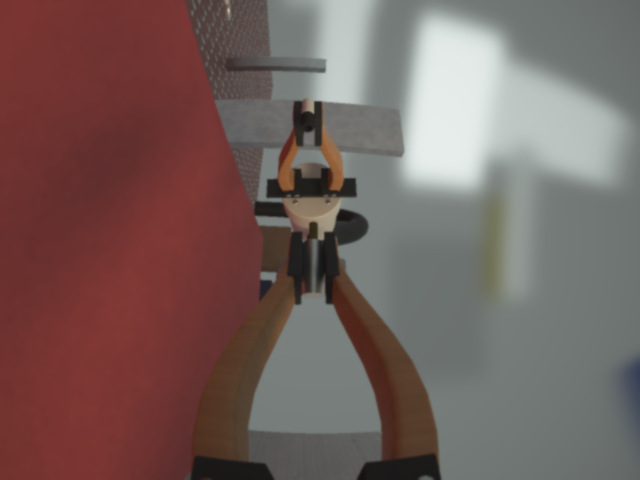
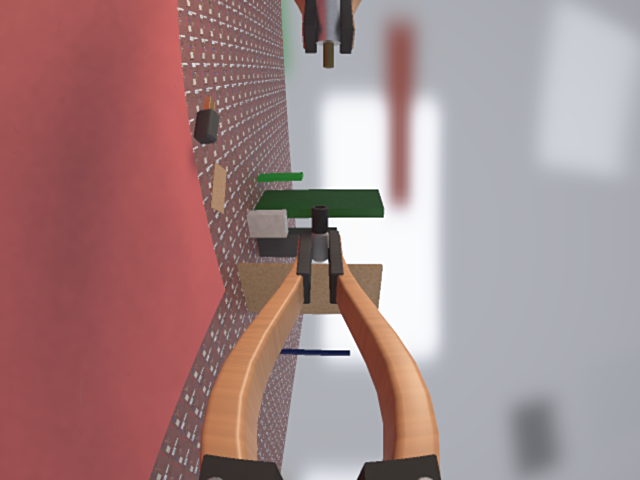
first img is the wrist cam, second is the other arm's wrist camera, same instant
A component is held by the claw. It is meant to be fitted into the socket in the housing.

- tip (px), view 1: (313, 223)
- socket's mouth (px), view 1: (307, 128)
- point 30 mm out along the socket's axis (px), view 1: (306, 163)
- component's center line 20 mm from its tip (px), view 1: (313, 259)
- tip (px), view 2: (328, 67)
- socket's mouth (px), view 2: (320, 207)
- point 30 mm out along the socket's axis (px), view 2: (320, 144)
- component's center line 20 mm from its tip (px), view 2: (328, 26)
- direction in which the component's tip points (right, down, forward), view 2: [0.00, 0.93, 0.36]
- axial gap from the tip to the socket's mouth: 65.2 mm
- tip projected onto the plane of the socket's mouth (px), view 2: (327, 210)
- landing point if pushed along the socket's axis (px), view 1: (313, 136)

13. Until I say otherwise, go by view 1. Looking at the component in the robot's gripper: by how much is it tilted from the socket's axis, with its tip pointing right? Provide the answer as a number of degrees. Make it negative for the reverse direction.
0

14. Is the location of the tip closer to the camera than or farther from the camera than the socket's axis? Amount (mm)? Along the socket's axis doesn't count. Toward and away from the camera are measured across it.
6.8 mm farther
